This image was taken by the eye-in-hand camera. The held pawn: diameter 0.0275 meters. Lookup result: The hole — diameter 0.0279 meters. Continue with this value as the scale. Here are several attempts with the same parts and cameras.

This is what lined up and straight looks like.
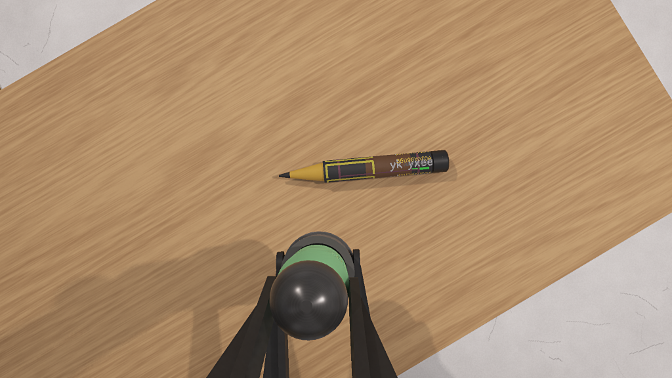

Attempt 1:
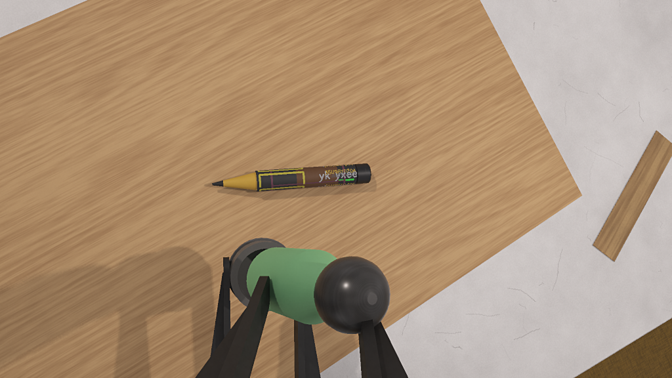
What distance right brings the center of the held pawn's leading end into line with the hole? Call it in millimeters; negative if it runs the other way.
-1.7

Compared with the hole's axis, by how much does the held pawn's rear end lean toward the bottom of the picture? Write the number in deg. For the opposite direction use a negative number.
-0.9

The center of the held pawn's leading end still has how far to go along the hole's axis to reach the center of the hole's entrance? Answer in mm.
Can't tell exactly from nearly end-on: roughly 11 to 37 mm. A look from the side would help.

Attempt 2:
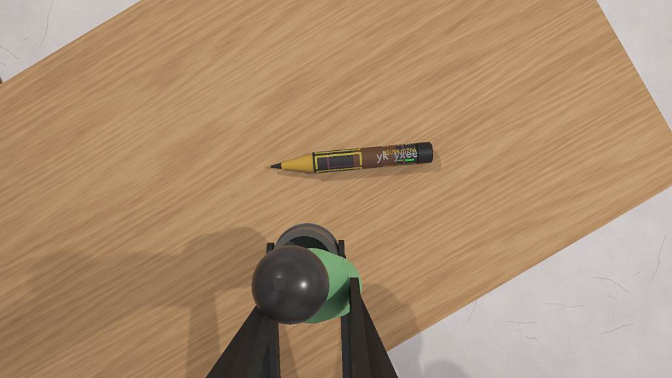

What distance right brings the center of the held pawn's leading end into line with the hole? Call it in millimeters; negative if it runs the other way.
-14.0

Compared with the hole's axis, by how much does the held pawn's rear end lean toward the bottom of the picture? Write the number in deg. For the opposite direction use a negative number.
-11.3

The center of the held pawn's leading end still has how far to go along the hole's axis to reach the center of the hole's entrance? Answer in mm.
Can't tell exactly from nearly end-on: roughly 7 to 33 mm. A look from the side would help.

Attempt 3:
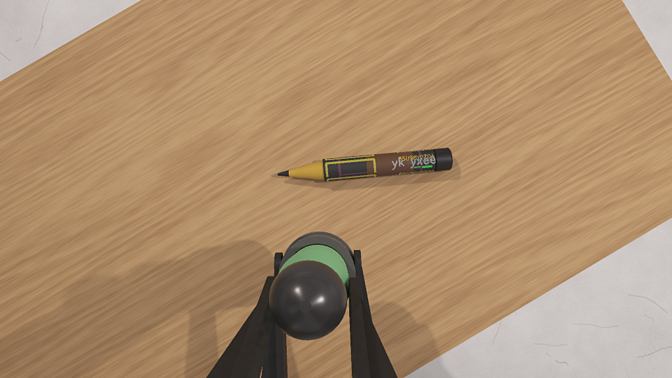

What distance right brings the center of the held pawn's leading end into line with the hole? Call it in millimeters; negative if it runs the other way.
-0.1

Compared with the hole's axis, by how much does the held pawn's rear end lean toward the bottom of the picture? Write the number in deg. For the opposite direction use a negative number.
0.0

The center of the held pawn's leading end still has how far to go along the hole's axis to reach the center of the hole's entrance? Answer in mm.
Can't tell exactly from nearly end-on: roughly 0 to 5 mm. A look from the side would help.

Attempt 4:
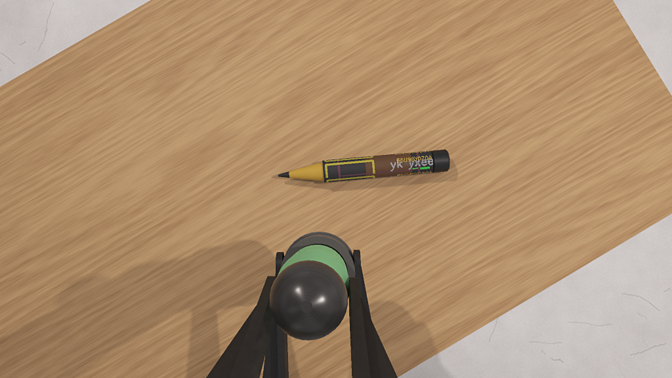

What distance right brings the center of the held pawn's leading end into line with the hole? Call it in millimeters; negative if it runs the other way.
0.2

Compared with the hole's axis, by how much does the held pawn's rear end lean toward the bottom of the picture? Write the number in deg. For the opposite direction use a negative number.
0.0

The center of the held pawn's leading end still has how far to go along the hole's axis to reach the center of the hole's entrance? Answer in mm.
Can't tell exactly from nearly end-on: roughly 0 to 11 mm. A look from the side would help.

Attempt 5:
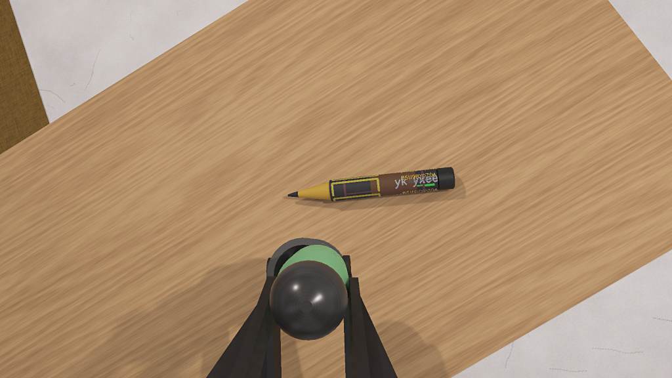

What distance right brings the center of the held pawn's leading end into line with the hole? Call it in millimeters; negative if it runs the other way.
-8.7

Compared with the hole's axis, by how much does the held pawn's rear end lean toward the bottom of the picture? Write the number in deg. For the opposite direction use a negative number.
7.0

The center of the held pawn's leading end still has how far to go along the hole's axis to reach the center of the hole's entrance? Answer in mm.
Can't tell exactly from nearly end-on: roughly 0 to 16 mm. A look from the side would help.

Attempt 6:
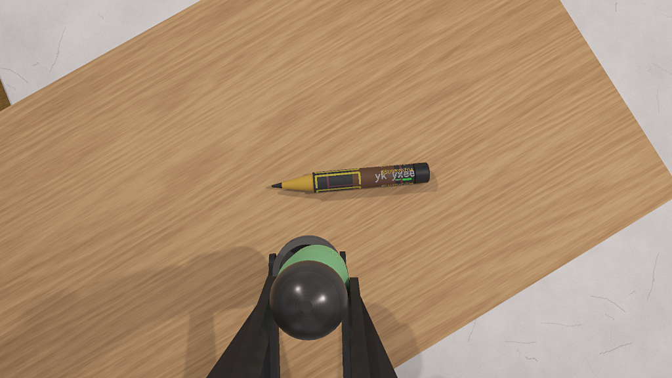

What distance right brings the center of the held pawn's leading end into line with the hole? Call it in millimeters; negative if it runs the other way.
-5.9

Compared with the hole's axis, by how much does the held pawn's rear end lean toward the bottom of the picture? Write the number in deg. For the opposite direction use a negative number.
2.3

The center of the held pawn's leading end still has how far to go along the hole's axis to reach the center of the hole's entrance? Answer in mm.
Can't tell exactly from nearly end-on: roughly 9 to 36 mm. A look from the side would help.

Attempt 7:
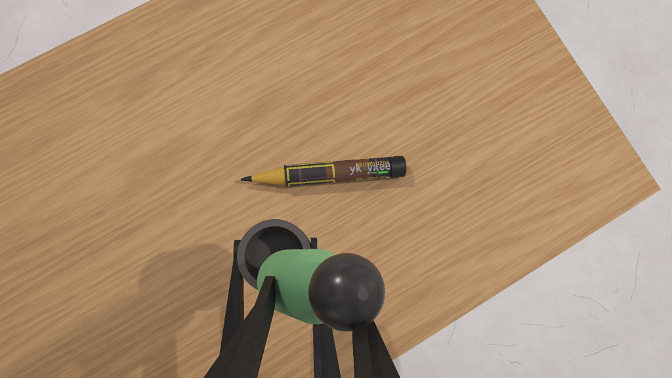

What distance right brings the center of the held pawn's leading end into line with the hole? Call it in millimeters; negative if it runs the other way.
-6.7

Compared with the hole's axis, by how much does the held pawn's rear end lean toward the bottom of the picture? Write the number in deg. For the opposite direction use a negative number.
2.3

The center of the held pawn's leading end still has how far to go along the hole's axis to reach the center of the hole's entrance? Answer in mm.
Can't tell exactly from nearly end-on: roughly 0 to 17 mm. A look from the side would help.
